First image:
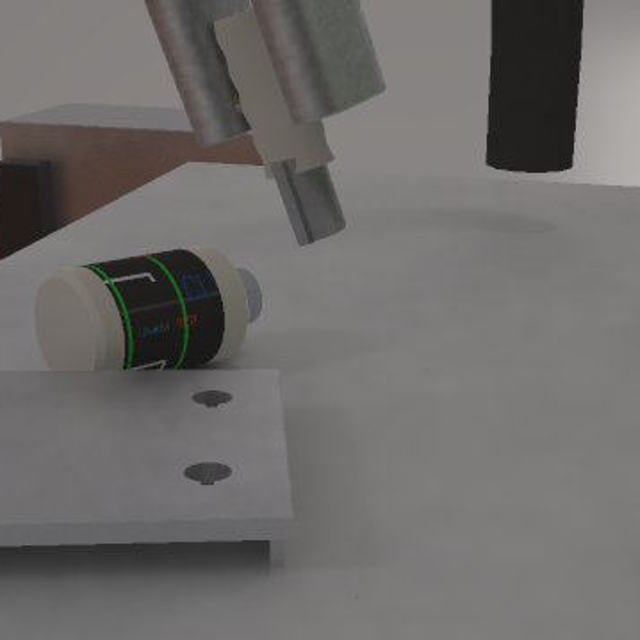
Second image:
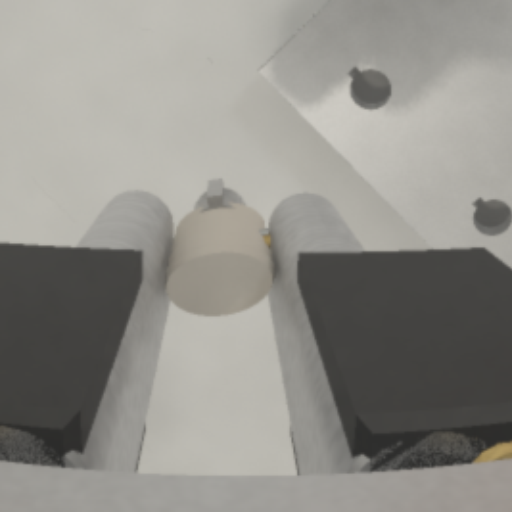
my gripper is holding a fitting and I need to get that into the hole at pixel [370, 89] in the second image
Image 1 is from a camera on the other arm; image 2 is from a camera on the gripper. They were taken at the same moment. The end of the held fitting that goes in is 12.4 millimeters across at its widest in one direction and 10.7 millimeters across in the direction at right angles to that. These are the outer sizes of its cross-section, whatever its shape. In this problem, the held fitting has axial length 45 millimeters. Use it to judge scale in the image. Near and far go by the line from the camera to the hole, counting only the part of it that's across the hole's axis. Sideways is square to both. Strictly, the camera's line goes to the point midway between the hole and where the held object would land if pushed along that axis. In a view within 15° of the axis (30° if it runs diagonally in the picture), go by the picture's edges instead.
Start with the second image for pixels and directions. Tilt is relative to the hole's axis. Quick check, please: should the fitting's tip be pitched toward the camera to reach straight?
Yes
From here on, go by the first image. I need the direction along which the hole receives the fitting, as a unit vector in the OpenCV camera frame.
[-0.03, 0.93, 0.37]
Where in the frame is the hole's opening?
[207, 472]
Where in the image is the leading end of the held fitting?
[322, 233]
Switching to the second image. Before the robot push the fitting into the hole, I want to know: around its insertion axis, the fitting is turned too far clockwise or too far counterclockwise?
Too far clockwise
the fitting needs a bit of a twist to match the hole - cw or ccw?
ccw
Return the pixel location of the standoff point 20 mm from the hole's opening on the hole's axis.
[364, 113]
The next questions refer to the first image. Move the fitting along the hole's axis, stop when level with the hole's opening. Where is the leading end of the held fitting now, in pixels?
[319, 488]
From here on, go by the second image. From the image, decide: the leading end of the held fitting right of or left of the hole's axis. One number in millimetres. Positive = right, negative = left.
-19
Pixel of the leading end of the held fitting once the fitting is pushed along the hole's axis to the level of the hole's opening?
[277, 122]
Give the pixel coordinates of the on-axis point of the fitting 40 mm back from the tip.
[219, 273]
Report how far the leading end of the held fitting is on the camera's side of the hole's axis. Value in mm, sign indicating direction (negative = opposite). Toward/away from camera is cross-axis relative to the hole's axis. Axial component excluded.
-19
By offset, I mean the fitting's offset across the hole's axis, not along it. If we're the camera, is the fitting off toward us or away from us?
away from us
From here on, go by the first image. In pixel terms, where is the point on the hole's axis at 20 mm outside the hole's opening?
[205, 389]
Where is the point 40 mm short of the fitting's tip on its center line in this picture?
[254, 37]
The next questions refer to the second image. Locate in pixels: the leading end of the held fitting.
[220, 213]
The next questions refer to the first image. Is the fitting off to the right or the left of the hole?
It's off to the right.
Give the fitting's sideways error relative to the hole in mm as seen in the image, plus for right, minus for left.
+25 mm
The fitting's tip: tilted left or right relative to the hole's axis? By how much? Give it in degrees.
right, 20 degrees
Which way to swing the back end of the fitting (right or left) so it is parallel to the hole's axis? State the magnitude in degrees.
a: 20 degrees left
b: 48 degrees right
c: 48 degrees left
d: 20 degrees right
d
